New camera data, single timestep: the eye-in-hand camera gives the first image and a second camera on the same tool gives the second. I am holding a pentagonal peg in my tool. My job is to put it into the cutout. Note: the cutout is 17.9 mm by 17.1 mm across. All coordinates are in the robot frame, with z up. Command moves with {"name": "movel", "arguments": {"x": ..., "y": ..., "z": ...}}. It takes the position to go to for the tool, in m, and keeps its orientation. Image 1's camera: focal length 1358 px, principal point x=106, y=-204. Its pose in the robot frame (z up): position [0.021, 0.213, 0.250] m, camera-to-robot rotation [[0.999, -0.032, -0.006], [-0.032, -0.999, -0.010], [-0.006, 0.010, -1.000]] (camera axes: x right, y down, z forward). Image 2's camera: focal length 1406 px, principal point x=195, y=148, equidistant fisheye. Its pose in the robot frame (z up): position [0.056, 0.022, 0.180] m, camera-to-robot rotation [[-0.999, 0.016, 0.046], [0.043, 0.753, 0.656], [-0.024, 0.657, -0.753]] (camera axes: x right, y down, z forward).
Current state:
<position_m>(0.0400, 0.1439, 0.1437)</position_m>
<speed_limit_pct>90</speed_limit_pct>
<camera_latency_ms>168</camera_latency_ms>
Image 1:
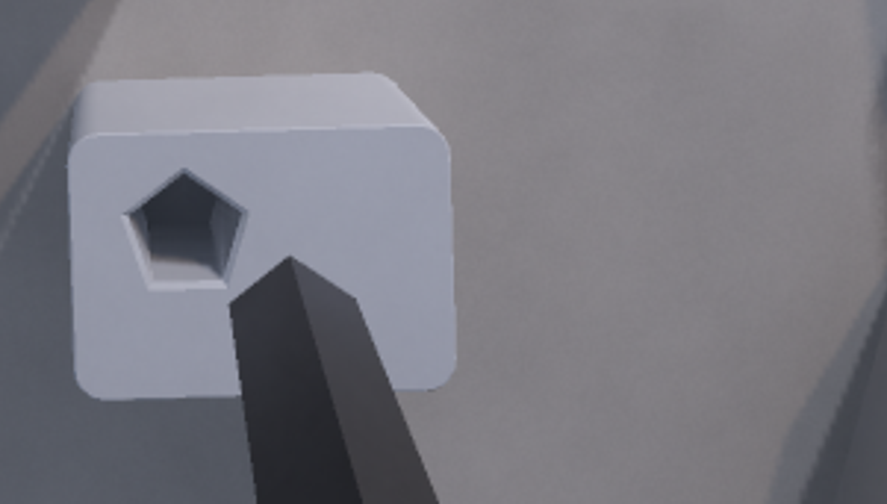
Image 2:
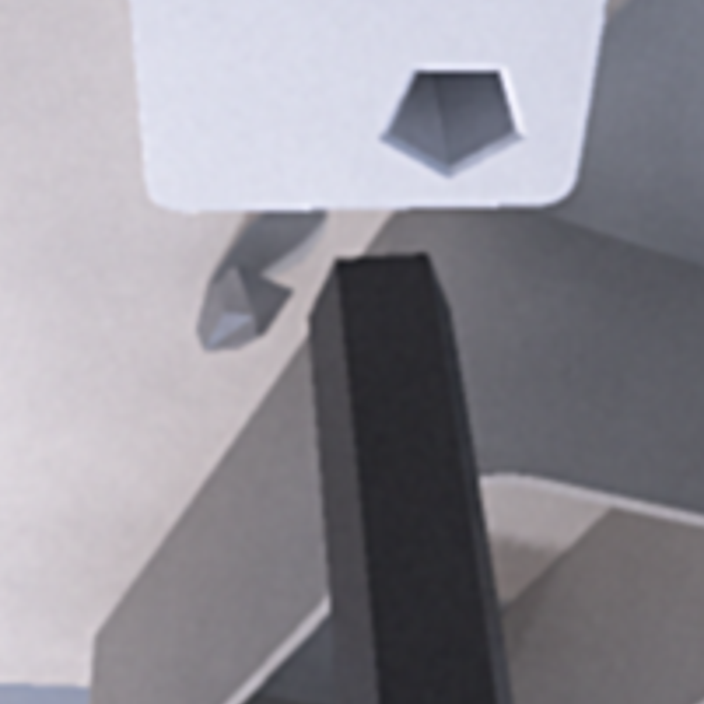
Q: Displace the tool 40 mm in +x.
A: {"name": "movel", "arguments": {"x": 0.0800, "y": 0.1439, "z": 0.1437}}

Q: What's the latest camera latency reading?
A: 168 ms

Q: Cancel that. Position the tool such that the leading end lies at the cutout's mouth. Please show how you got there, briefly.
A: Now at (0.0400, 0.1439, 0.1437)
Move by (-0.0124, 0.0010, -0.0327)
x: 0.0400 - 0.0124 = 0.0276
y: 0.1439 + 0.0010 = 0.1449
z: 0.1437 - 0.0327 = 0.1110
Final answer: {"name": "movel", "arguments": {"x": 0.0276, "y": 0.1449, "z": 0.1110}}
